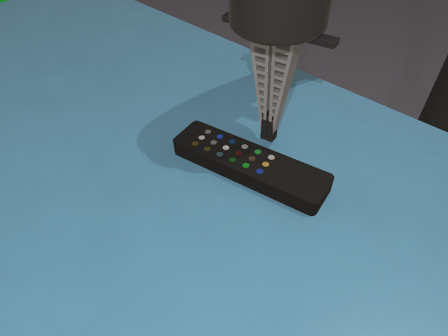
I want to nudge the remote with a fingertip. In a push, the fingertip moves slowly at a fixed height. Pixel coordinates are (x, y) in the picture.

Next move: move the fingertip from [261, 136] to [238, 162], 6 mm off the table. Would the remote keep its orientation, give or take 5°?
No
